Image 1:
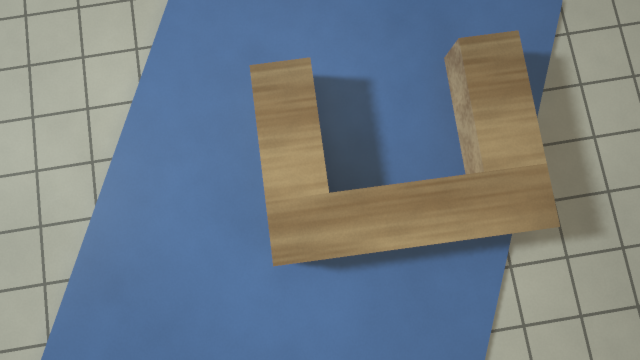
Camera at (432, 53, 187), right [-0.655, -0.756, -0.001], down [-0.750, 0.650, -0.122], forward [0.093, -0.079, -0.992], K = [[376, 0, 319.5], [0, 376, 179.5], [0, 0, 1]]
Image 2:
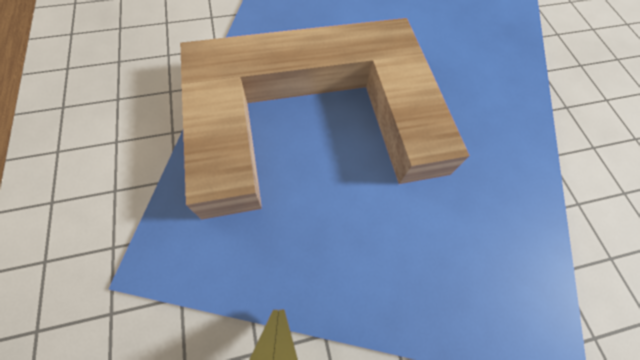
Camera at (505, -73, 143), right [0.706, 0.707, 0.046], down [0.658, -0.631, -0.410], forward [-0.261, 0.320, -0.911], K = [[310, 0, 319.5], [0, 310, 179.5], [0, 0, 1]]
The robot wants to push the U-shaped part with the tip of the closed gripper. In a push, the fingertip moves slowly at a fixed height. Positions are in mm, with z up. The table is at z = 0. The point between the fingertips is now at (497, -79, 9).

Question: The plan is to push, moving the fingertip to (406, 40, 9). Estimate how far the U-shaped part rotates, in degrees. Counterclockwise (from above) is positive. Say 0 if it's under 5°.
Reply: 0

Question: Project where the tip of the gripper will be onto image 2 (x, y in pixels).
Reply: (326, 44)

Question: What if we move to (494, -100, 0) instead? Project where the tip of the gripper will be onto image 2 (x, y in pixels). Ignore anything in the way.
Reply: (236, 350)
